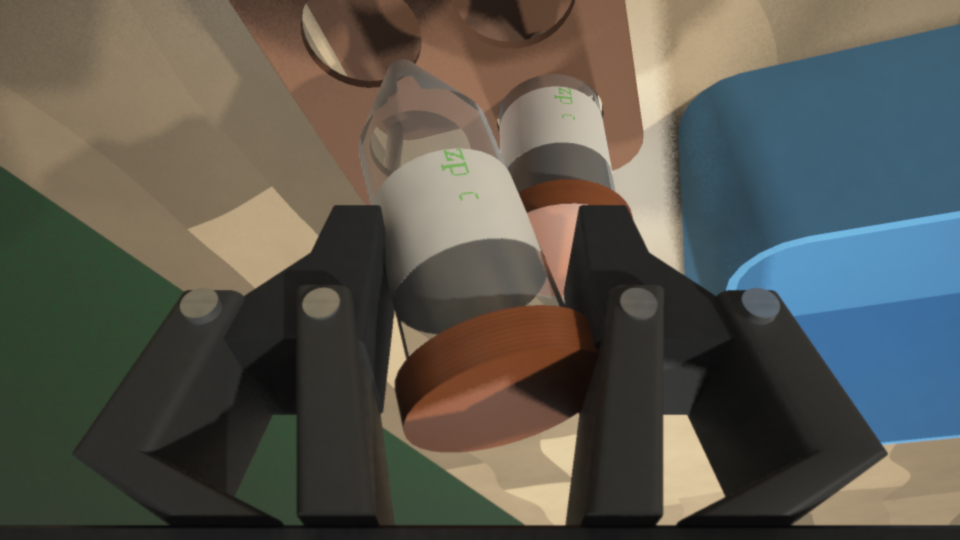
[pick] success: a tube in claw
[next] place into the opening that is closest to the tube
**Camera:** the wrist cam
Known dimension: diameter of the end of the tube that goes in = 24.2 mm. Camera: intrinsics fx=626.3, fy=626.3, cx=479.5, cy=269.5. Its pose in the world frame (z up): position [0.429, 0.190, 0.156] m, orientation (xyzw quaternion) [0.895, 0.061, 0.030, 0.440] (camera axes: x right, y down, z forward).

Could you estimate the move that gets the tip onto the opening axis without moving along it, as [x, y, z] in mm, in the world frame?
[-9.4, -0.6, 0.0]
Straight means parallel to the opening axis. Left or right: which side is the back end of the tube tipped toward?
Right
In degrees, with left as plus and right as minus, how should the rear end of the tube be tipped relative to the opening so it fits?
+15°
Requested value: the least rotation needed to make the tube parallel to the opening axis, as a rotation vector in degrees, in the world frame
[1, -15, 0]
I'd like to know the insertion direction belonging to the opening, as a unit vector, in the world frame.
[0.00, 0.00, -1.00]
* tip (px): (401, 72)
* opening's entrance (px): (361, 37)
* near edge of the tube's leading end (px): (404, 59)
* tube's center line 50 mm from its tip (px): (463, 263)
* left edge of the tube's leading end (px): (387, 71)
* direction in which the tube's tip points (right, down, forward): [-0.26, -0.78, 0.57]
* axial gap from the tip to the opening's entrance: 11.3 mm
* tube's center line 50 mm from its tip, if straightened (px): (377, 267)
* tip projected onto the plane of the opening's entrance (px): (405, 40)
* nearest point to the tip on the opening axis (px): (355, 69)
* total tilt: 15°
